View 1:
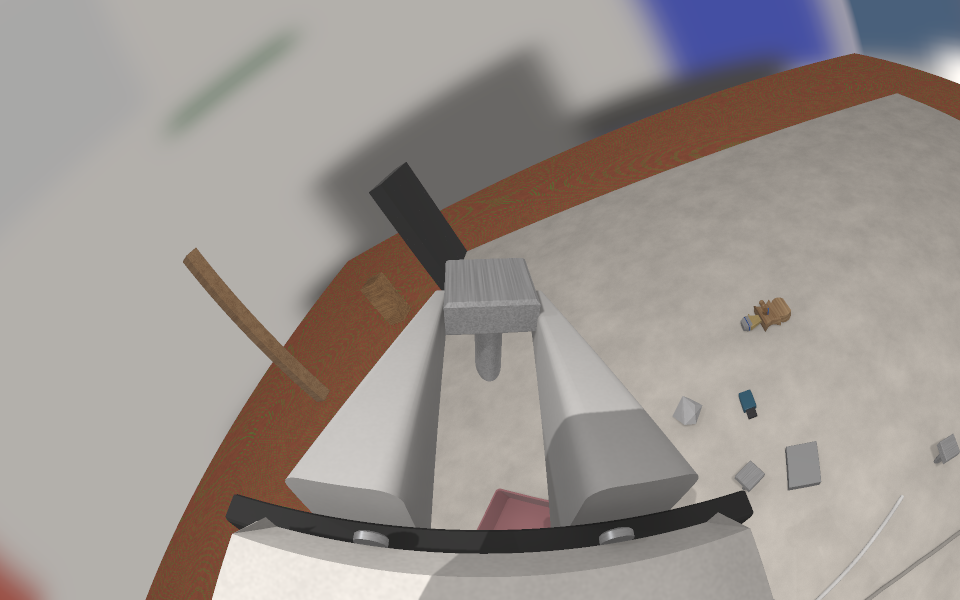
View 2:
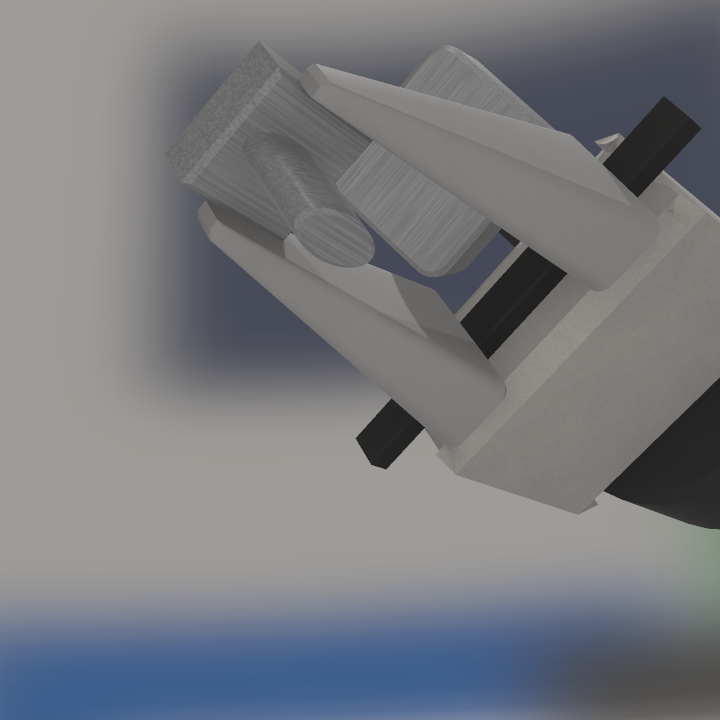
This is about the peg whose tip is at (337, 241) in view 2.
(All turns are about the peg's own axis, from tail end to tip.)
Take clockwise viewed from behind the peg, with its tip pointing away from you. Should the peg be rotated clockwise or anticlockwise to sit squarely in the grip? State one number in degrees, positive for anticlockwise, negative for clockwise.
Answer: -4
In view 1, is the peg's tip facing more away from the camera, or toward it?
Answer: Away
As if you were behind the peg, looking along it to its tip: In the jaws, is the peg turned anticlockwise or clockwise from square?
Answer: Anticlockwise
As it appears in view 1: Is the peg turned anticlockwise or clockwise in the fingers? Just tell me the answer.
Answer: Anticlockwise
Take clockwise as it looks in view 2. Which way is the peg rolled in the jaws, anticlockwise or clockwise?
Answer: Clockwise
